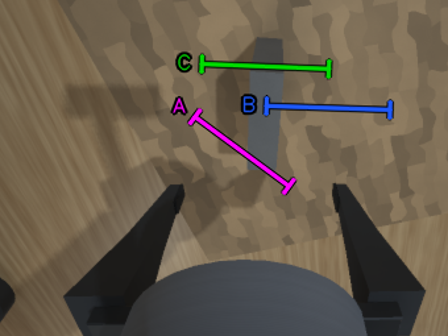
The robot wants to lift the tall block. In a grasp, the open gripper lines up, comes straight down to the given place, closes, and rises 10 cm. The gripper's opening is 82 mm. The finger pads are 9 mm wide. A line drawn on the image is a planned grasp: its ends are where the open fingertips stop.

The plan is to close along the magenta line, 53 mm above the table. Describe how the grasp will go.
A finger catches its edge, and pushes it aside.
